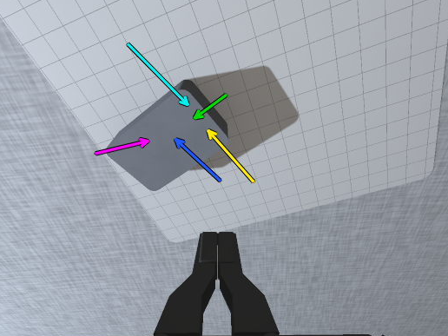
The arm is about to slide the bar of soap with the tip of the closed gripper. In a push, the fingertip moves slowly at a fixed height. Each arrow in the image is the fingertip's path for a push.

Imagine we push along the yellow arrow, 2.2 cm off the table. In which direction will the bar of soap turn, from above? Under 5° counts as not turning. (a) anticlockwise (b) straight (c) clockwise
a
